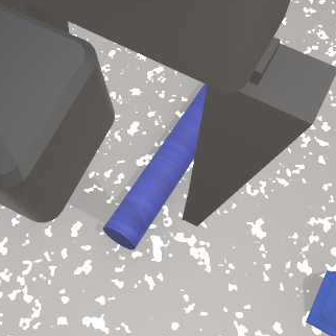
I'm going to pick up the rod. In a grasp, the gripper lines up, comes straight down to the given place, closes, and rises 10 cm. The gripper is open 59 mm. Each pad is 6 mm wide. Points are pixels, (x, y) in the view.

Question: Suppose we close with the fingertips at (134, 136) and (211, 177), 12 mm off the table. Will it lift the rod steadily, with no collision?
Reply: Yes
